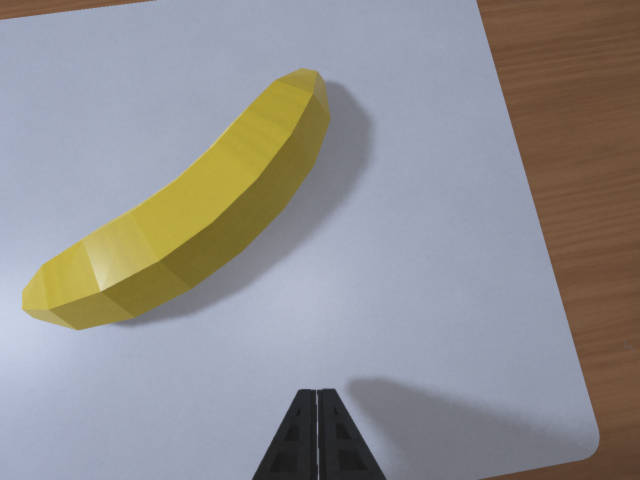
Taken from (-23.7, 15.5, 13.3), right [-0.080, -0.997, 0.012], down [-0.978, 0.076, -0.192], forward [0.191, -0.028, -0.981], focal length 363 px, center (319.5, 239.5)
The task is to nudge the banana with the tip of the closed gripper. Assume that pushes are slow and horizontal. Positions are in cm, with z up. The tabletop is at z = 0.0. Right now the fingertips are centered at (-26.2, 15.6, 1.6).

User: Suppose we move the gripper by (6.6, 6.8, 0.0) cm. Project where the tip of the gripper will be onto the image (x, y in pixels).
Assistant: (99, 203)

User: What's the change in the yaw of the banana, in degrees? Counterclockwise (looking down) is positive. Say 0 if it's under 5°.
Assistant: -38

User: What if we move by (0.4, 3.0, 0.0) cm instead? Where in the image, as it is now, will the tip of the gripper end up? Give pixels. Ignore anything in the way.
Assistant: (218, 389)

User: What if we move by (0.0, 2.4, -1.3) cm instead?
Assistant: (247, 392)
